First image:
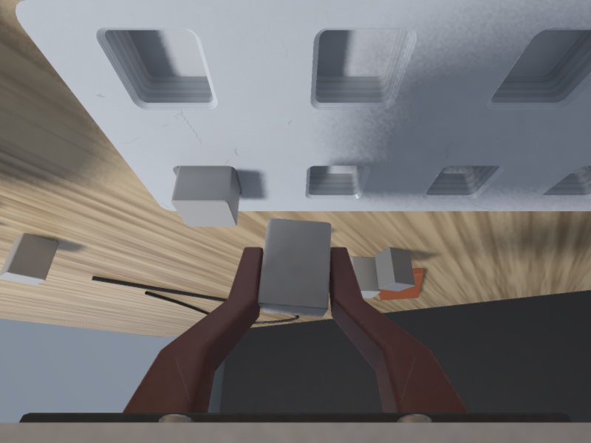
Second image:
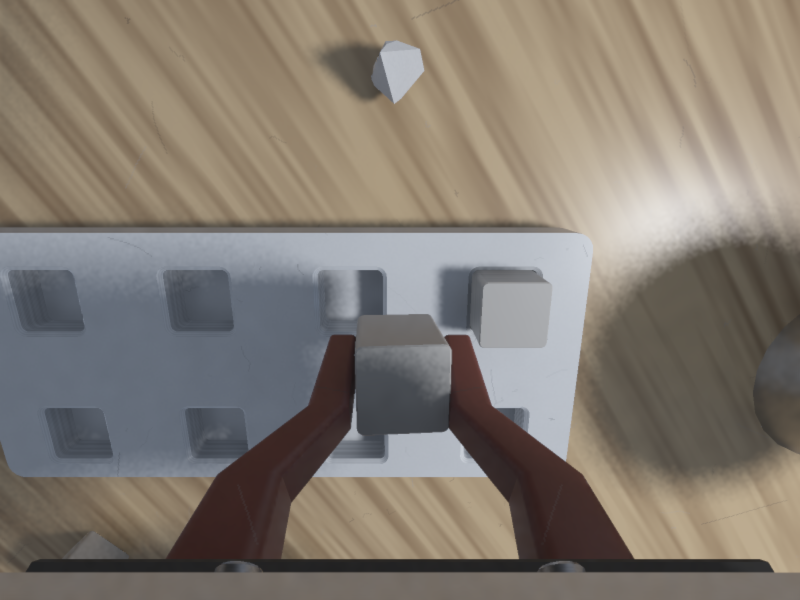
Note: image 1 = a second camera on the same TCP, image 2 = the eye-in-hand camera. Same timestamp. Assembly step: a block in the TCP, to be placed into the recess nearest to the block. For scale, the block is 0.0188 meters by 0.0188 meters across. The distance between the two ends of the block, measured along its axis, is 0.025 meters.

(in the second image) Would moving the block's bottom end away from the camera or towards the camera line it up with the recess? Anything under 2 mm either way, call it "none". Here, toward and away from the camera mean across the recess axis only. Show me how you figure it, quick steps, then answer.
The second image: leading end at (395, 350), recess at (350, 302)
The first image: leading end at (299, 231), recess at (335, 183)
Let g be the gap along the axis, d the offset away from the second image's camera, and s the offset to the right in the second image
s ≈ 14.6 mm
In the second image it looks 7.1 mm out along the axis: 0.31 g + 0.94 d - 0.18 s = 7.1
In the first image it looks 14.0 mm out along the axis: 0.83 g - 0.52 d - 0.19 s = 14.0
Solving: g = 22.1 mm, d = 3.1 mm
So: Towards
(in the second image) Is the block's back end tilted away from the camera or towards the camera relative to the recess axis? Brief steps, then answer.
If it were straight, the block would be seen about 23° from end-on
It's seen about 19° from end-on
Its back end leans 23 - 19 = 4° towards the camera, so its leading end points away from the camera
So: Towards
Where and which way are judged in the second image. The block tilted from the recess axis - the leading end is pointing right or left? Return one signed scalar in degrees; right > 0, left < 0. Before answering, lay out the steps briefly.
Leading end at (395, 350)
20 mm back along its center line: (401, 381)
If it were straight, that would be at (394, 388)
The difference has a component of 6.0 px right
At about 4.79 px/mm, that's 6.0 / 4.79 = 1.3 mm
Its back end leans asin(1.3 / 20) = 4° that way, so its leading end points left
So: -4
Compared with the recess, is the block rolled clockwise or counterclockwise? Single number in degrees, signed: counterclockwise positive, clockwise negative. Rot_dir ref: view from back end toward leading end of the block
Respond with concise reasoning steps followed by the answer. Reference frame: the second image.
Across its leading end, its midline runs from (358, 351) to (432, 349)
Matched to the recess, that would run from (358, 351) to (432, 349)
So it's rolled about 0°
So: 0
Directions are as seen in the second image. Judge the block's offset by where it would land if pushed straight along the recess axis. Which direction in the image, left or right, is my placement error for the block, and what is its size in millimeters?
Right, 14.6 mm
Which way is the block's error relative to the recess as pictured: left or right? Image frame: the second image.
Right
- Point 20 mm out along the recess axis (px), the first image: (339, 233)
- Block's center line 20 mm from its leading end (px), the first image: (294, 294)
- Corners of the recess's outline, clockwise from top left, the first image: (310, 167), (367, 167), (357, 197), (308, 197)
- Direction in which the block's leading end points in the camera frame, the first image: [0.08, -0.92, 0.39]
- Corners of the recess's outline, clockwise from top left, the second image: (316, 270), (382, 270), (383, 332), (319, 332)
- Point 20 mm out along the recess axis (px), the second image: (341, 324)
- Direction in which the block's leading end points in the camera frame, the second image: [-0.08, -0.21, 0.97]
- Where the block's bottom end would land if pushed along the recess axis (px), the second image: (396, 321)
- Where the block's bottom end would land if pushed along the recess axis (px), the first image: (298, 174)
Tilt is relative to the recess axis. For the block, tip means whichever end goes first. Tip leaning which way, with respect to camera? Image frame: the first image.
Toward the camera.
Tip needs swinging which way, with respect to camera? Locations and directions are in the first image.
Away from the camera.
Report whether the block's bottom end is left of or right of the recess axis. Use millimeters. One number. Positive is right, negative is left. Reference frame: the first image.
-13.1
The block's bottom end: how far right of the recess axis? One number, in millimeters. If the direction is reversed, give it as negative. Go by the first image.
-13.1
